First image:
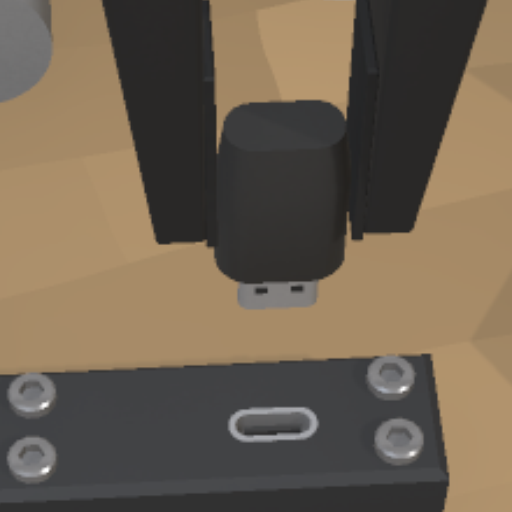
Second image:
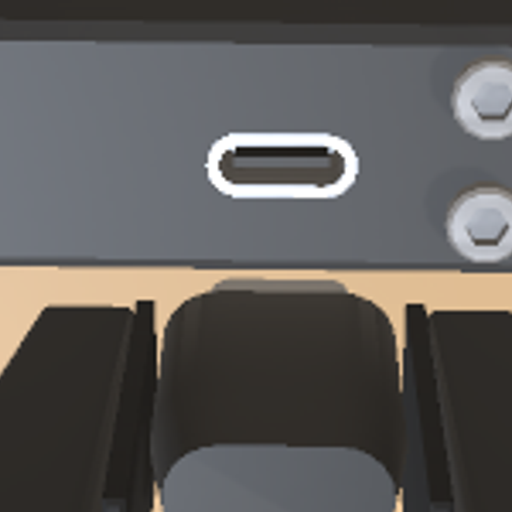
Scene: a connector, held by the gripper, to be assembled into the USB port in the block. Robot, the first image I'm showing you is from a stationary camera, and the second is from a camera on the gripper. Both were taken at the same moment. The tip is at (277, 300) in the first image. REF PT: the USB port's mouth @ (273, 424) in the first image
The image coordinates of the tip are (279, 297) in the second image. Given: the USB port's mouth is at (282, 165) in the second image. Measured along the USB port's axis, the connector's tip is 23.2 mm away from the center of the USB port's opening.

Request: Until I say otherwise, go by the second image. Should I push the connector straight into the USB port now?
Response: Yes. It's lined up and straight, so slide it straight in.
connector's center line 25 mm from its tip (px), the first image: (284, 131)
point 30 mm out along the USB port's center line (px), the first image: (279, 257)
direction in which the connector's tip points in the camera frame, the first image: [0.01, 0.51, 0.86]
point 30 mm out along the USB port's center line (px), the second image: (279, 340)
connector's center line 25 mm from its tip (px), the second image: (278, 495)
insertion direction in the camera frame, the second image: [0.01, -0.40, 0.92]
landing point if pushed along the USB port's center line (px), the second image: (281, 167)
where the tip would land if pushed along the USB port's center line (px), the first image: (272, 425)
